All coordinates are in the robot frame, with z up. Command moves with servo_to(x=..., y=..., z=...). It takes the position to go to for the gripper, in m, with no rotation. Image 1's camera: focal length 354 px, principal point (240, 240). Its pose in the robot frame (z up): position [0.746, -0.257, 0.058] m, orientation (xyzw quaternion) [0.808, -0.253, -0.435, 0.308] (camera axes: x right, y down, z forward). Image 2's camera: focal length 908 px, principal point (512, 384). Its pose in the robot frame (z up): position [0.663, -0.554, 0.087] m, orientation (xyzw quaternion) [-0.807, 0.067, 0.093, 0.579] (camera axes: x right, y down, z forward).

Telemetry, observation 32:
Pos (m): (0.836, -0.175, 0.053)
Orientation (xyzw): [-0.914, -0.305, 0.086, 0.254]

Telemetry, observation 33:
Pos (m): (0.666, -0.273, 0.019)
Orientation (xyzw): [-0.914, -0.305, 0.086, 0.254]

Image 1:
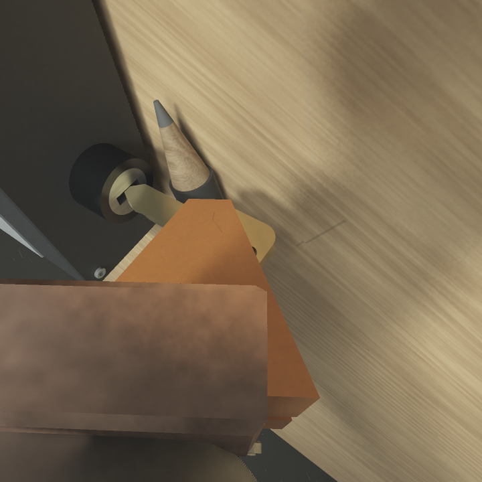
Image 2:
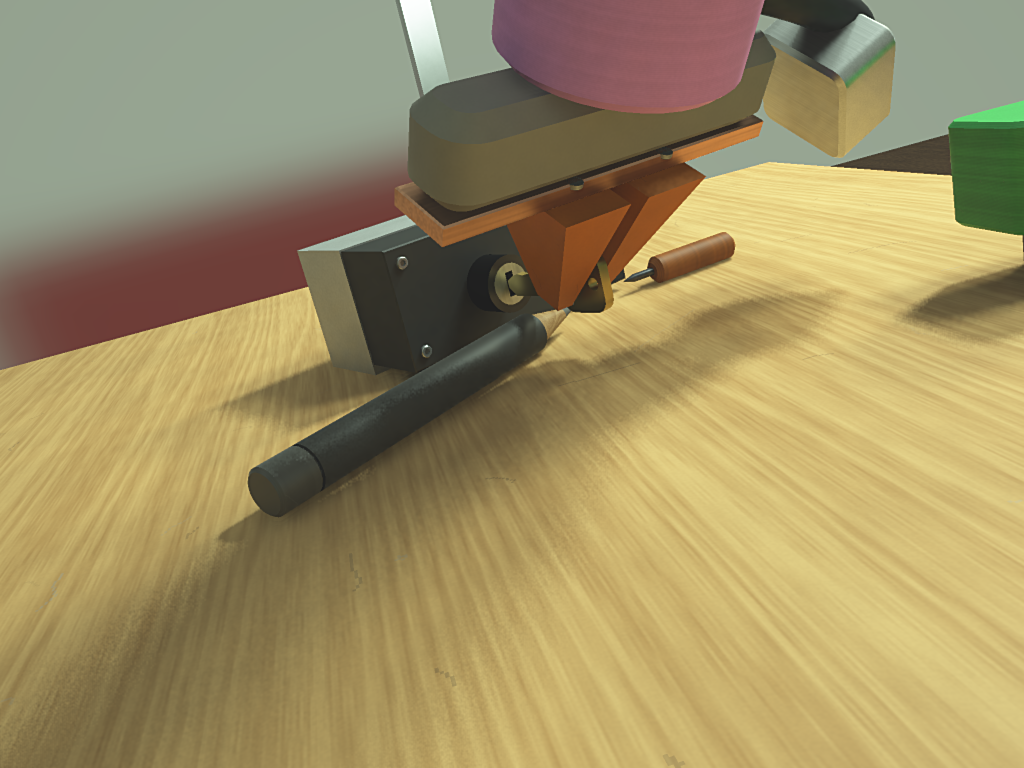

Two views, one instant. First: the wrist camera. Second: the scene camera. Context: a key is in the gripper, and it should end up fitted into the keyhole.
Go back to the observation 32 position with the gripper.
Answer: servo_to(x=0.836, y=-0.175, z=0.053)
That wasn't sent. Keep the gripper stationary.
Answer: servo_to(x=0.666, y=-0.273, z=0.019)
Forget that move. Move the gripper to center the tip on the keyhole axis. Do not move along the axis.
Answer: servo_to(x=0.666, y=-0.273, z=0.019)
